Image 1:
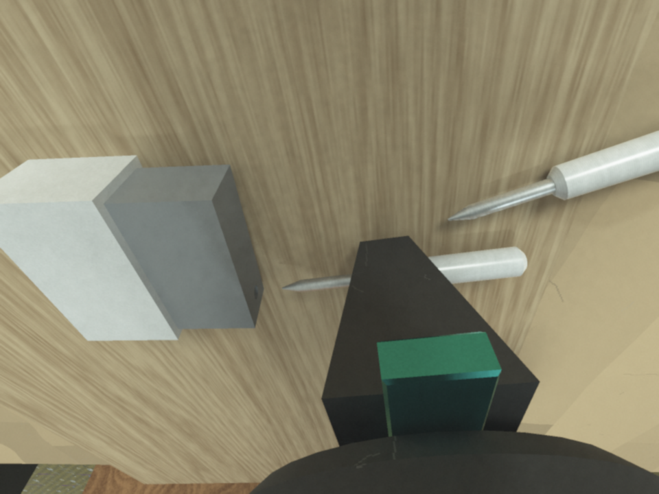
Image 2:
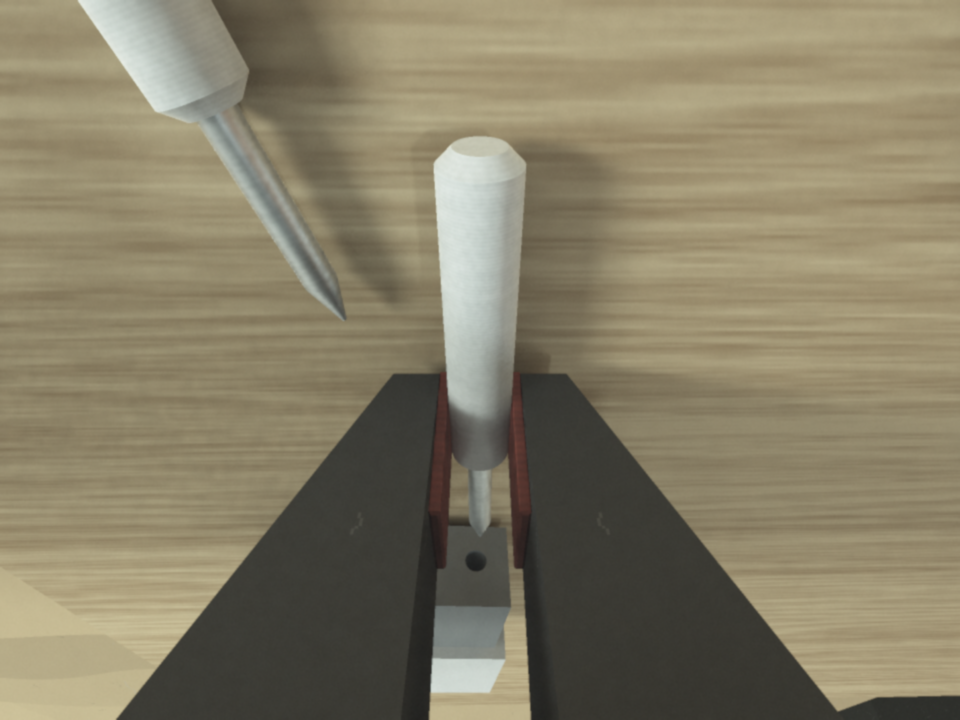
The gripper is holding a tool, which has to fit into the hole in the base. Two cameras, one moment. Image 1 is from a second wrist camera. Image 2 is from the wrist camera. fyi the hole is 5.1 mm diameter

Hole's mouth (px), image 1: x=256, y=292
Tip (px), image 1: x=282, y=288
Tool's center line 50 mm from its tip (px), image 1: x=418, y=272
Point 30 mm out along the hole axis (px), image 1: x=337, y=290
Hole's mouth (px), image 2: x=475, y=560
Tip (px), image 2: x=479, y=535
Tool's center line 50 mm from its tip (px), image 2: x=479, y=377
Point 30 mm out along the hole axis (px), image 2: x=491, y=494
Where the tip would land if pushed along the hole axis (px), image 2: x=475, y=553
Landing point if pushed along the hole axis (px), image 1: x=257, y=288
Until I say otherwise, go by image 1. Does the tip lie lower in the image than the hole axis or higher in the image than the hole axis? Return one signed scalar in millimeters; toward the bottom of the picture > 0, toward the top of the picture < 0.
-1.3
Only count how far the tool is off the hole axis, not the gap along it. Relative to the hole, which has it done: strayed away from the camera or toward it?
away
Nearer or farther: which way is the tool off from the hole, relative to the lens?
Farther
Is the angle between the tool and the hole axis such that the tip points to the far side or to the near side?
Far side
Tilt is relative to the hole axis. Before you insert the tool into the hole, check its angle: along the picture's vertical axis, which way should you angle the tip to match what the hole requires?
Up
